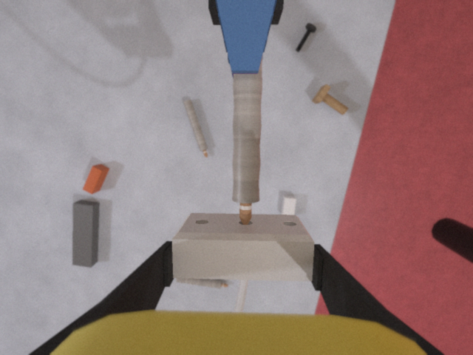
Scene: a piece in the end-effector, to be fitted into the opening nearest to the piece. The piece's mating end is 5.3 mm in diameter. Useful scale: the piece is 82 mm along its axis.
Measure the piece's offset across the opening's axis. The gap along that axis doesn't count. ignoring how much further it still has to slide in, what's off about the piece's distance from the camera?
it's too close
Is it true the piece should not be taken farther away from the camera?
No
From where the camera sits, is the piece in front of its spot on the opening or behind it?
in front
